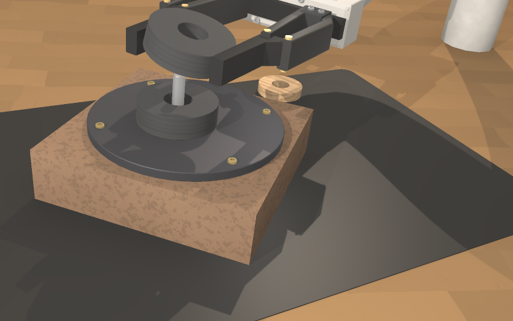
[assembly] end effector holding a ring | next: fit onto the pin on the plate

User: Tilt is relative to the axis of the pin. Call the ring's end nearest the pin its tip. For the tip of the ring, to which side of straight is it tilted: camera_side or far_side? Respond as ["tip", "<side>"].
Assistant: ["tip", "far_side"]

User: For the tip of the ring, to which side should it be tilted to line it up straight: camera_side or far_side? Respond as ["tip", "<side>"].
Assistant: ["tip", "camera_side"]

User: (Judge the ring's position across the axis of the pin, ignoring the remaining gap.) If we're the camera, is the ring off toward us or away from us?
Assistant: toward us

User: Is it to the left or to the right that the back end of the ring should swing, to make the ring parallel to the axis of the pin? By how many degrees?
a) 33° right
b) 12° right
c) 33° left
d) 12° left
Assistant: d
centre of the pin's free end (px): (179, 74)
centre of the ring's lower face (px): (186, 53)
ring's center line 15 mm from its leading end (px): (192, 32)
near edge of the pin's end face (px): (179, 76)
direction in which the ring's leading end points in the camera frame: [-0.31, 0.74, 0.60]
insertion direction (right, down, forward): [-0.10, 0.85, 0.53]
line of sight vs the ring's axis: 61°
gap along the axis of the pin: 17.8 mm
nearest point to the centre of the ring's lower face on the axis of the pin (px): (180, 47)
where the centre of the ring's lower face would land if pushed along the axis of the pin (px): (184, 80)
